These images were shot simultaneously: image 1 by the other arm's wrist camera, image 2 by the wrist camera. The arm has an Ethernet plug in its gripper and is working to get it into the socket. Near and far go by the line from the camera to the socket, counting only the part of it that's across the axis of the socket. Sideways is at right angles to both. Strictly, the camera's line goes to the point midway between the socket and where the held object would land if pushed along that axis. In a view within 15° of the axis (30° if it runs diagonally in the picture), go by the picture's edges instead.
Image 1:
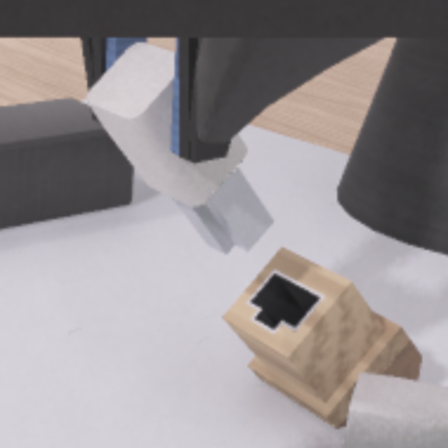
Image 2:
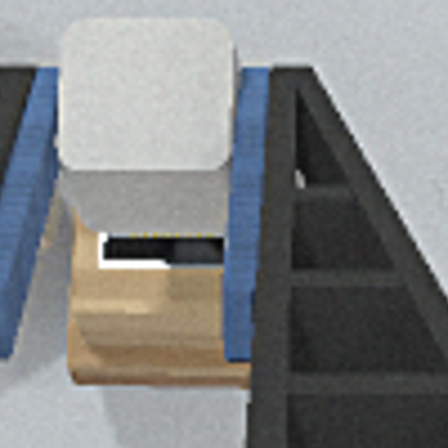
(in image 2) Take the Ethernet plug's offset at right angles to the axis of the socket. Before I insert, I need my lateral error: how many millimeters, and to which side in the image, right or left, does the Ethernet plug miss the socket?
1.8 mm, right
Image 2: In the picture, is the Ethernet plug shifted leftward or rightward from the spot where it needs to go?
It's shifted rightward.
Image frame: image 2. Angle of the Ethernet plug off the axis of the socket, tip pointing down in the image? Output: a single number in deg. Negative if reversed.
-2
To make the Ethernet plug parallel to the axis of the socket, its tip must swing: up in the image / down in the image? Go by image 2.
down
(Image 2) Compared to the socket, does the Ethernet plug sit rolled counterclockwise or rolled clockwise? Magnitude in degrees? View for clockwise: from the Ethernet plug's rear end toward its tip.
counterclockwise, 1°
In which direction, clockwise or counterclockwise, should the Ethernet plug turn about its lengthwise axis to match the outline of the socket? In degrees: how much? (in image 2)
clockwise, 1°
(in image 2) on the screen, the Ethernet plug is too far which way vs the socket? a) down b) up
a
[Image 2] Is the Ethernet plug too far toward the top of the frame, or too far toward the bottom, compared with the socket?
Too far toward the bottom
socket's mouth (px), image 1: (284, 299)
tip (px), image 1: (238, 226)
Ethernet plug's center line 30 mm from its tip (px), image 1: (152, 103)
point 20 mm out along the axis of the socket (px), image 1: (232, 234)
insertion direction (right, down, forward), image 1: [0.55, 0.53, 0.64]
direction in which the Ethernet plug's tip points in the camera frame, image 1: [0.52, 0.56, 0.65]
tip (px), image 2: (173, 201)
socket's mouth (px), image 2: (164, 229)
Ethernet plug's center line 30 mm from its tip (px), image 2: (150, 112)
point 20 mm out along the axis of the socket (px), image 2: (152, 172)
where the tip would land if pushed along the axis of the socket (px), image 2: (182, 251)
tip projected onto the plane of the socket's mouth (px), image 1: (285, 286)
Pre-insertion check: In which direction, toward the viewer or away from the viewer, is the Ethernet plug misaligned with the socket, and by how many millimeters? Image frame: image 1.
Away from the viewer, 2.5 mm
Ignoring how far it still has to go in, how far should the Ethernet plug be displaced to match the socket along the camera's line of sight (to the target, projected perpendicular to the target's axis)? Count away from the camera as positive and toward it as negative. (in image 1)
-2.5 mm
